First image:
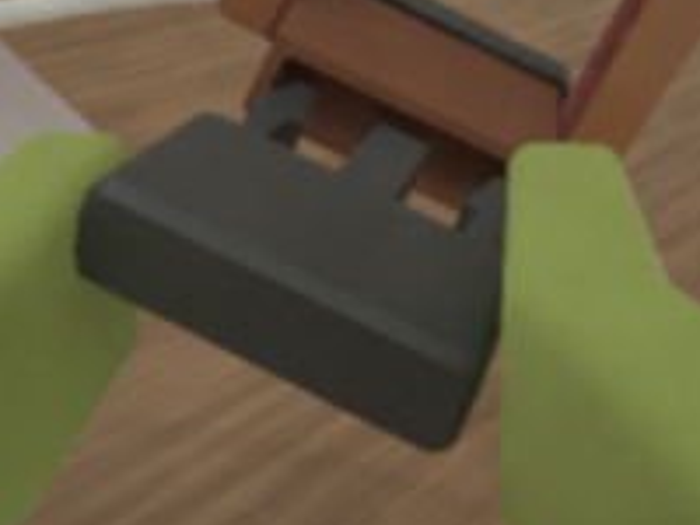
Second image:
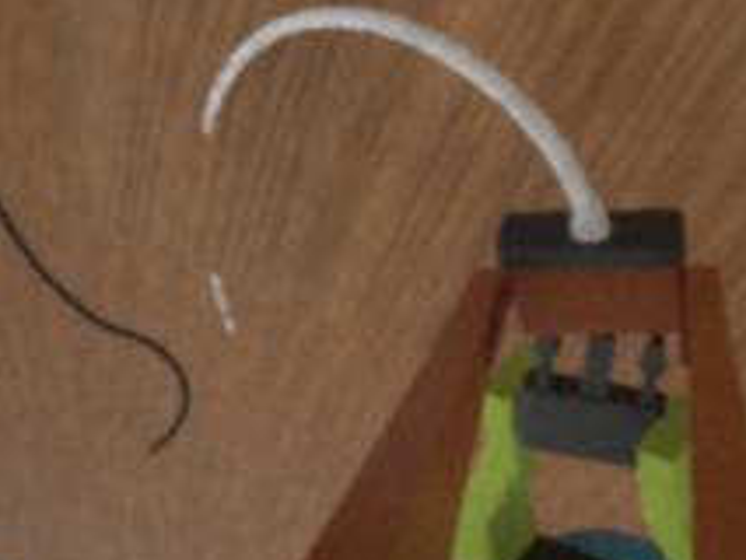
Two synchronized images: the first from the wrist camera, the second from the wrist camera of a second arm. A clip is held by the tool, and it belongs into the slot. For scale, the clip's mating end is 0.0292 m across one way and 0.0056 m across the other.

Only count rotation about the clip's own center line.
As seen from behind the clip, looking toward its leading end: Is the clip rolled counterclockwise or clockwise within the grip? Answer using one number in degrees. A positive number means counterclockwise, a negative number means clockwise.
-22
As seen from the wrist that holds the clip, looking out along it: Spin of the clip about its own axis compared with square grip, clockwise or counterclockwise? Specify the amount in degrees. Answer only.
22° clockwise
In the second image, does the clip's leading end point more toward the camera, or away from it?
Toward
